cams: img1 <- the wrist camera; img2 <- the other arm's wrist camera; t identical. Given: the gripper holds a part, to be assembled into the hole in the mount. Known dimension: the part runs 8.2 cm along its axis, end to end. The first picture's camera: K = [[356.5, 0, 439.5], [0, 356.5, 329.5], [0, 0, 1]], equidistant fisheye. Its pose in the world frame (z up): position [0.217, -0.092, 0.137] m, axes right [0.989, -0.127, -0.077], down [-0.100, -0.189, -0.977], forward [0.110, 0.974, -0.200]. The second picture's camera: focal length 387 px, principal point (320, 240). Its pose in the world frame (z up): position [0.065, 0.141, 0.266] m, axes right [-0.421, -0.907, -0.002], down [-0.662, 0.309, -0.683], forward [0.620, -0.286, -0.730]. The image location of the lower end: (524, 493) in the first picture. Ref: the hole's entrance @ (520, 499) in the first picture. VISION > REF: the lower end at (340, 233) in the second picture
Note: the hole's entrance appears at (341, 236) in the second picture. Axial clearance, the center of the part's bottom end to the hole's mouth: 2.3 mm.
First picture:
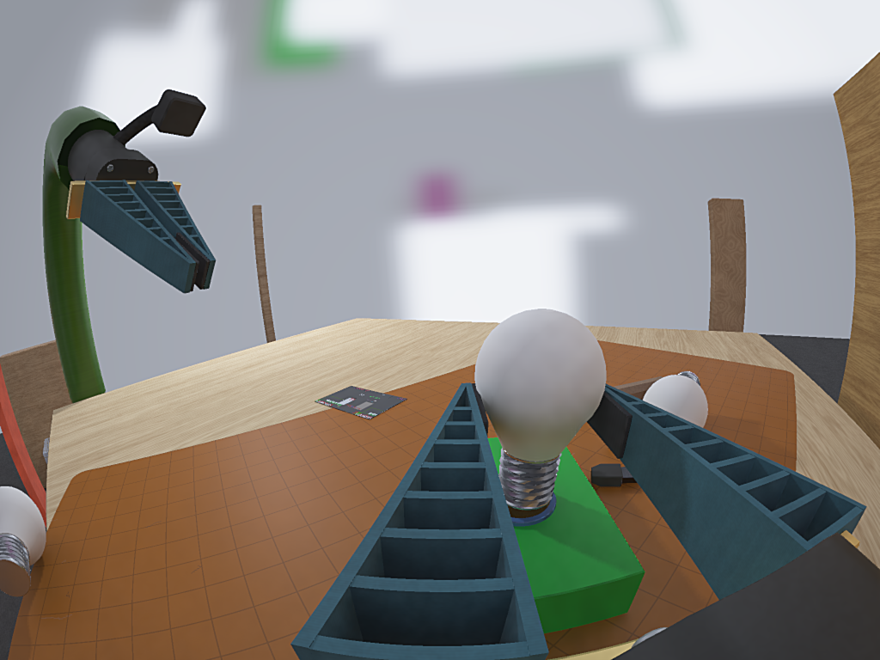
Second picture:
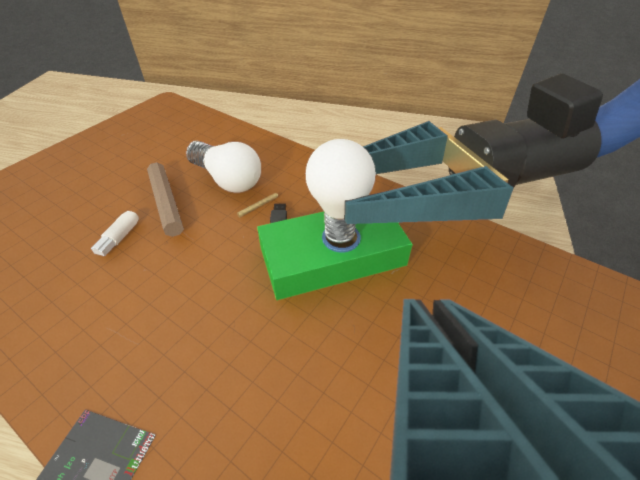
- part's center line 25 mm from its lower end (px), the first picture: (531, 446)
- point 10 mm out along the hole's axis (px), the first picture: (521, 481)
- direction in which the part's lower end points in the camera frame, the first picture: [-0.02, 0.98, 0.20]
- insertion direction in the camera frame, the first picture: [0.08, 0.98, 0.20]
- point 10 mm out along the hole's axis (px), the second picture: (341, 227)
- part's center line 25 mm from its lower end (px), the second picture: (340, 209)
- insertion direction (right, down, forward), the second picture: [0.00, 0.68, 0.73]
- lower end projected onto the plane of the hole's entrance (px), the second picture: (339, 234)
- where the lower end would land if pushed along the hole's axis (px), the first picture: (524, 497)
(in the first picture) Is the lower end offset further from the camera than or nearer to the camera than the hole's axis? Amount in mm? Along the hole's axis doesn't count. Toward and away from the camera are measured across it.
further, 1.0 mm
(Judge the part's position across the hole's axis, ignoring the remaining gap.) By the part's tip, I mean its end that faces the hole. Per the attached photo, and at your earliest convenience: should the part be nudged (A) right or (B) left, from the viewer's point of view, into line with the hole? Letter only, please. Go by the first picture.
B
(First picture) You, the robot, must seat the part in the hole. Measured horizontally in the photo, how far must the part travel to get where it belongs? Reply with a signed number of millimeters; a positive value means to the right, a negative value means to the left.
-1.6 mm
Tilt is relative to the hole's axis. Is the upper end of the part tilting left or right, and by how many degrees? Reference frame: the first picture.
Right, 5 degrees
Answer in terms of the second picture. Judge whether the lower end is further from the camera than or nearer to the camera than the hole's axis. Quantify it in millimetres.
further, 1.4 mm
